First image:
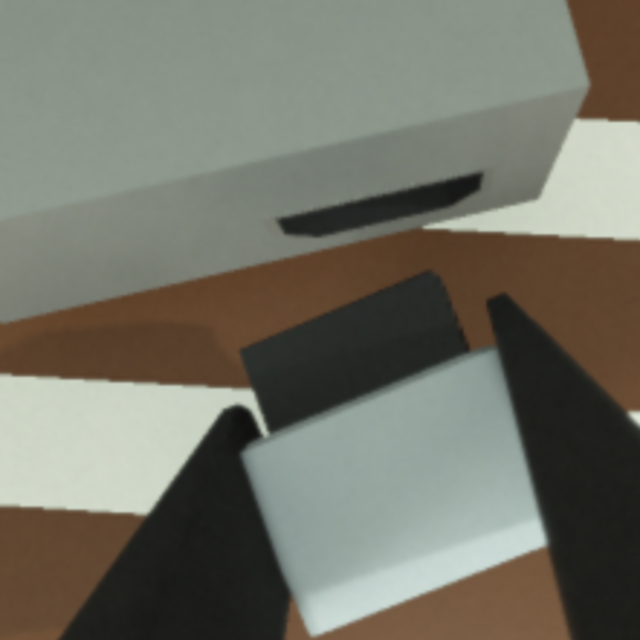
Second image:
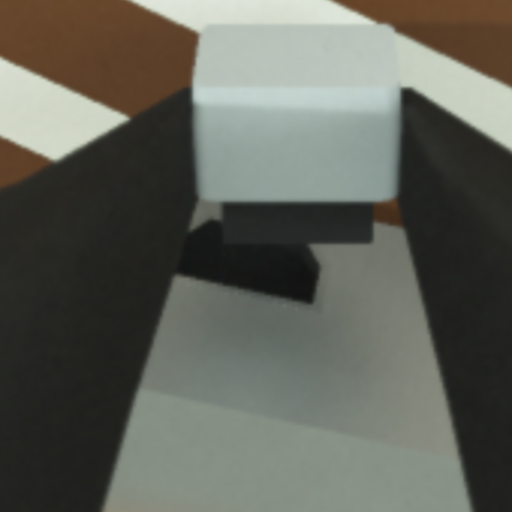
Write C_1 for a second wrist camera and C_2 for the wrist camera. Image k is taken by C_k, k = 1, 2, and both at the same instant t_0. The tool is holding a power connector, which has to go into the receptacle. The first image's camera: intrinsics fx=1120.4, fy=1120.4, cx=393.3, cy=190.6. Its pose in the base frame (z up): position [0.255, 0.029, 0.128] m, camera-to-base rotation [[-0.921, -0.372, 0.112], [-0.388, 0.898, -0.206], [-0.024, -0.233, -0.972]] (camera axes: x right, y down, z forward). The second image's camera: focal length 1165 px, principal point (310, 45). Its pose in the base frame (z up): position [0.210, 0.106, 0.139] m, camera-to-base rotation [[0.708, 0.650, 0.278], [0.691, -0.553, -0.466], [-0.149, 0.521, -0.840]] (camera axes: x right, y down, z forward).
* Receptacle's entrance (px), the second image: (249, 258)
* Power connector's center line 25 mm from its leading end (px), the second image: (297, 59)
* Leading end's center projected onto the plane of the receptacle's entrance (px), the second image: (288, 266)

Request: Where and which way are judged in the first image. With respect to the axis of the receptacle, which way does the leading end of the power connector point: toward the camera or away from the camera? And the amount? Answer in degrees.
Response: 0 deg
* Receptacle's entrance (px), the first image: (382, 209)
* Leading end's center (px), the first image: (347, 313)
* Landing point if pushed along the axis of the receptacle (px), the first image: (327, 222)
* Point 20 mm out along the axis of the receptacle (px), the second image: (267, 145)
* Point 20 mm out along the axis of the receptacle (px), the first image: (428, 409)
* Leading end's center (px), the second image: (298, 215)
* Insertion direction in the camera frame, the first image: [-0.22, -0.95, 0.23]

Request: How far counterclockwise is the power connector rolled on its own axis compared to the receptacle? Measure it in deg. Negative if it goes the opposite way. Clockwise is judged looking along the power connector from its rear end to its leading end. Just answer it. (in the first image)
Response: 9

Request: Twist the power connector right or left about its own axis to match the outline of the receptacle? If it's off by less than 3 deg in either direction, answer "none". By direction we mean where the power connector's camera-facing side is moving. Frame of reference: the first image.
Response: Right

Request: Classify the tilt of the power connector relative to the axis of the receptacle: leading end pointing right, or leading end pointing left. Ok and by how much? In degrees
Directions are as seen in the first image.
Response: Left, 8 deg

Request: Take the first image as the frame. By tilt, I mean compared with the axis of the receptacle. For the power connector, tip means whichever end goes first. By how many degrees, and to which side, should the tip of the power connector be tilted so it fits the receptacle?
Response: 8° to the right

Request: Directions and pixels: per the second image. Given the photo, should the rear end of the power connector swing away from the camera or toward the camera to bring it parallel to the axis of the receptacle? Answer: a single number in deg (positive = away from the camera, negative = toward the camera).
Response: 0

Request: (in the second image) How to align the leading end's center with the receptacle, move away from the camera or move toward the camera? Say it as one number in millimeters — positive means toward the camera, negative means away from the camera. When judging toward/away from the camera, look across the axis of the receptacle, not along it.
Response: 0

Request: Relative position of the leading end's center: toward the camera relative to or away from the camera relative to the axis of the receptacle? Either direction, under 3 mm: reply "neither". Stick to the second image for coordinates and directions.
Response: neither
